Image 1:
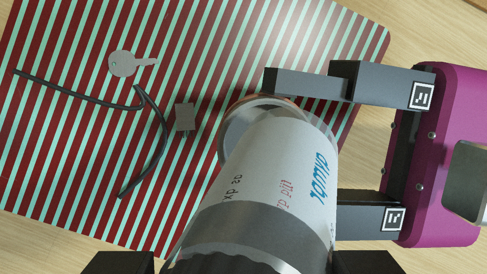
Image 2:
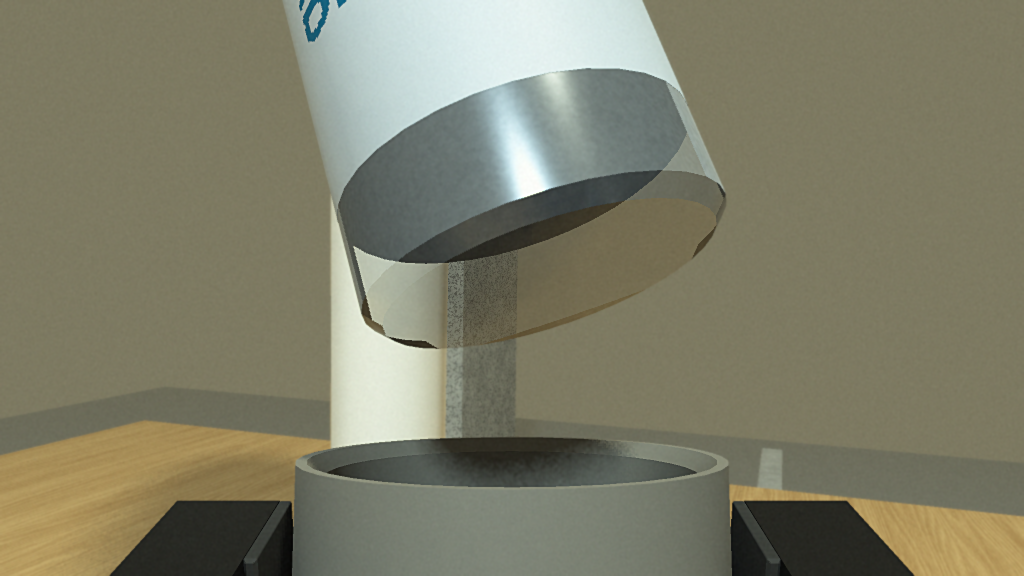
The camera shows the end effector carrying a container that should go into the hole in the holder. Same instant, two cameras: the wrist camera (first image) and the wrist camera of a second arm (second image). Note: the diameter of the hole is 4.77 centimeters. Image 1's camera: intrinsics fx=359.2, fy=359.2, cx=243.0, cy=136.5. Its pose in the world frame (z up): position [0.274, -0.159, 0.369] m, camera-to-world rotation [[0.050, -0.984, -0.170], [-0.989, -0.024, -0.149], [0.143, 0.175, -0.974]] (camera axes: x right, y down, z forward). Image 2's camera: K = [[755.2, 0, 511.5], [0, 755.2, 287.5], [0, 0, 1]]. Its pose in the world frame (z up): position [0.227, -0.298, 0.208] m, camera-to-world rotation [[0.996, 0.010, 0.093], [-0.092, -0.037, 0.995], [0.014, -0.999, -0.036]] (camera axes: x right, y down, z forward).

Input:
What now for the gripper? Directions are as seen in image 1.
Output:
Tilt the container's tail end 14° right and 15° up in the image, pivoting on its leading end. Move the container 9.0 mm left and 3.5 mm down in the image. Then push it straight in.
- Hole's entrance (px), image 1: [267, 148]
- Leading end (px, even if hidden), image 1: [288, 150]
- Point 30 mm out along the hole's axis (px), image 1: [271, 161]
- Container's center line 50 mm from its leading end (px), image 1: [269, 212]
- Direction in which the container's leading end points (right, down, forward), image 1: [0.25, -0.41, 0.88]
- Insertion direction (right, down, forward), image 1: [0.00, -0.17, 0.99]
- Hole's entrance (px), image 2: [512, 455]
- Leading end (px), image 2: [551, 284]
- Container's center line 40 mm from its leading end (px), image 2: [462, 22]
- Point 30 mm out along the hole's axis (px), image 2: [512, 228]
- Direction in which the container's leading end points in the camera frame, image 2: [0.29, 0.91, -0.31]
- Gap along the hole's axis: 21.4 mm
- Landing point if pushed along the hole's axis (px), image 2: [552, 464]
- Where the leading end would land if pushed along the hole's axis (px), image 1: [283, 142]

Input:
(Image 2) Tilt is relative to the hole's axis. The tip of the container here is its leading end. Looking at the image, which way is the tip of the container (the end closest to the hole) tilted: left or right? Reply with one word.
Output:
right
